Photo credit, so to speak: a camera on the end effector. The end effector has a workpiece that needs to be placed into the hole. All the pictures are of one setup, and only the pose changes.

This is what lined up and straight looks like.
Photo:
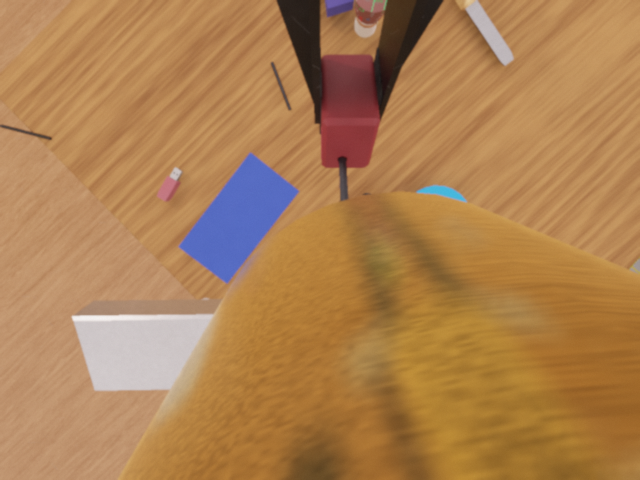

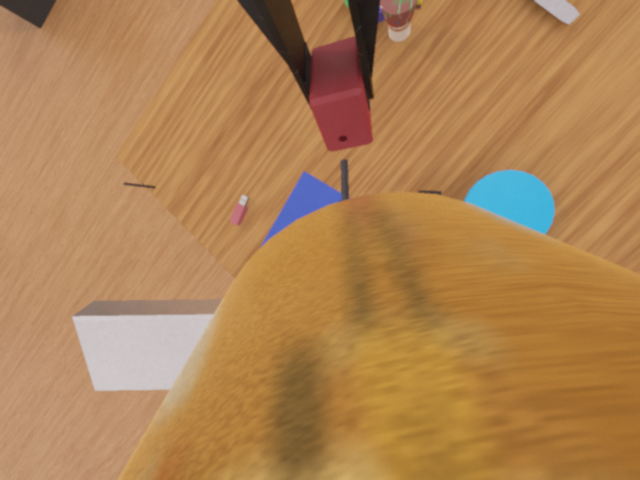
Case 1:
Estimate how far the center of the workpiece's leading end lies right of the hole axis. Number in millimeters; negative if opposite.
0.3
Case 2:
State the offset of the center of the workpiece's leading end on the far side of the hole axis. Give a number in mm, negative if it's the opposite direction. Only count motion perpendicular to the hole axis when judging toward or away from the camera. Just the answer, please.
1.8
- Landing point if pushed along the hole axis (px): (343, 142)
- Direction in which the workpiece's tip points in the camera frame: [0.01, -0.92, 0.40]

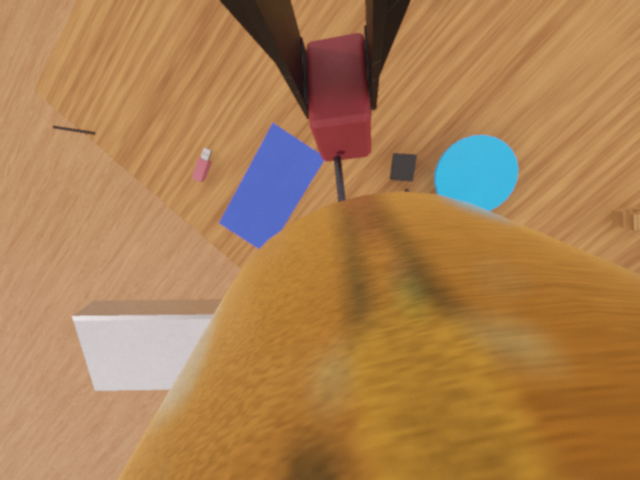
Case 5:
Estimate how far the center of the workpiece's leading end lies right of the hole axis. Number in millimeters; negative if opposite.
-1.6
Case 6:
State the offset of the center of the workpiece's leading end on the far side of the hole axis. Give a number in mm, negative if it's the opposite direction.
3.1
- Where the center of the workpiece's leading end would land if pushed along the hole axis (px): (337, 156)
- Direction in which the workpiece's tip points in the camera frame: [-0.08, -0.95, 0.29]

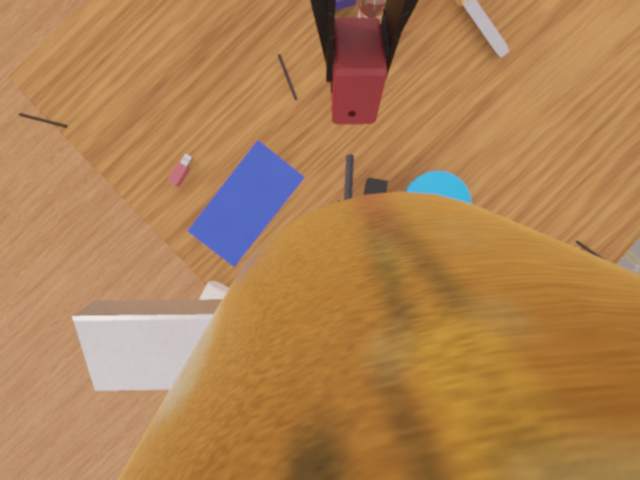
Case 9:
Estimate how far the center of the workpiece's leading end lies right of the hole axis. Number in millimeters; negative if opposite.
-2.0
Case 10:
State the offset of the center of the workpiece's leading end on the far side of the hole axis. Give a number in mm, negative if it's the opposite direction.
-5.4
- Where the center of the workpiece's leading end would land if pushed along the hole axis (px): (346, 105)
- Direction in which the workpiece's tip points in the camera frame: [0.07, -0.97, 0.25]

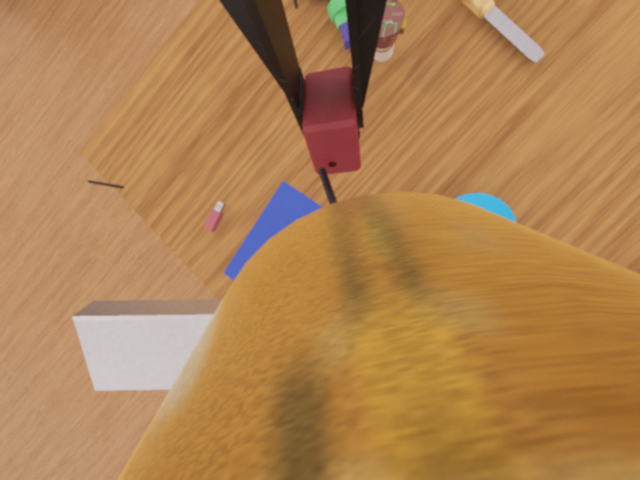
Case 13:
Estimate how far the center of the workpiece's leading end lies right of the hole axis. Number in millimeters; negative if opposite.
-4.7
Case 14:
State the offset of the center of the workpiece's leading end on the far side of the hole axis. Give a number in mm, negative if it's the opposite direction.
0.6
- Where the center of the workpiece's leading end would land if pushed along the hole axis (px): (321, 165)
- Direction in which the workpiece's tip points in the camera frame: [-0.24, -0.80, 0.55]

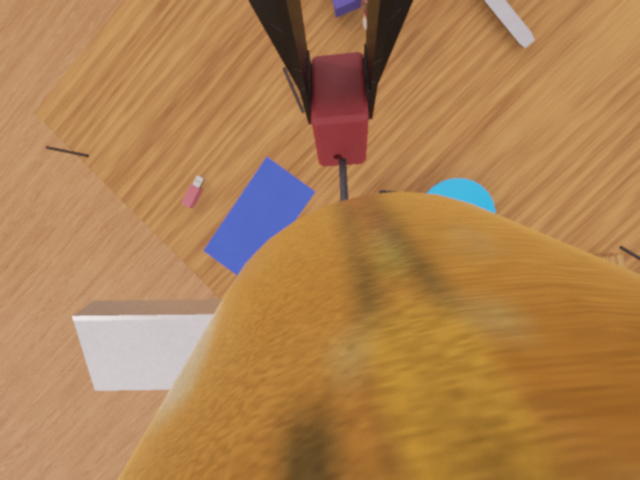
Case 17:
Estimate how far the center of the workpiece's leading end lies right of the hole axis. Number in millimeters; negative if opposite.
1.9
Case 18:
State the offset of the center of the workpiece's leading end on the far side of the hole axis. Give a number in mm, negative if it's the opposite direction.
-1.2
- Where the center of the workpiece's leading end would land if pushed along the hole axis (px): (342, 155)
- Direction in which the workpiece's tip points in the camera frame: [-0.01, -0.93, 0.37]

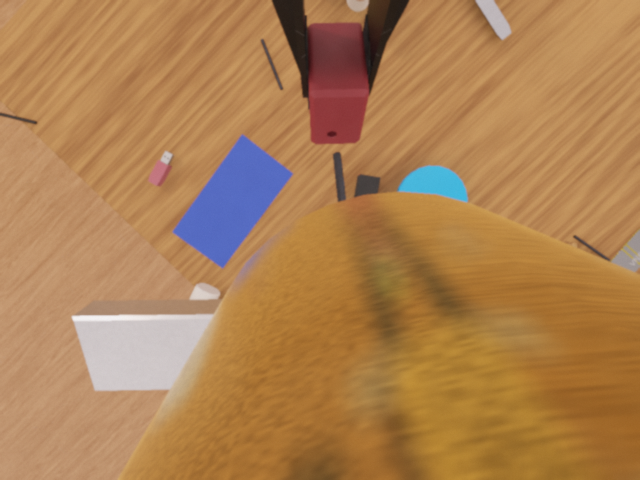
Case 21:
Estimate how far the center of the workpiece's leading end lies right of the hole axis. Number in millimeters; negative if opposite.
1.6
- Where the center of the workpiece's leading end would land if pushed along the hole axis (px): (335, 134)
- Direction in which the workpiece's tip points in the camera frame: [-0.09, -0.98, 0.16]

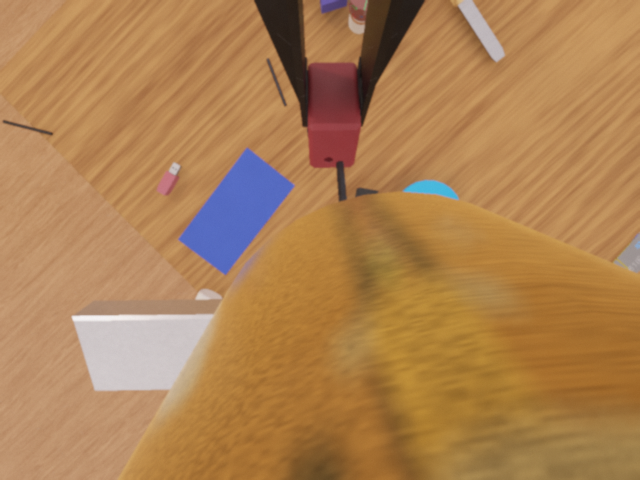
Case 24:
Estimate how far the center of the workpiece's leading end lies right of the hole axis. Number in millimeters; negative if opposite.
5.0
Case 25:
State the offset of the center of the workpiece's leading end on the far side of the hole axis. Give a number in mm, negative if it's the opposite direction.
-6.0
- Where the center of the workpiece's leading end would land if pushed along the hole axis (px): (339, 151)
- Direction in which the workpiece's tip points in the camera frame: [-0.04, -0.90, 0.44]
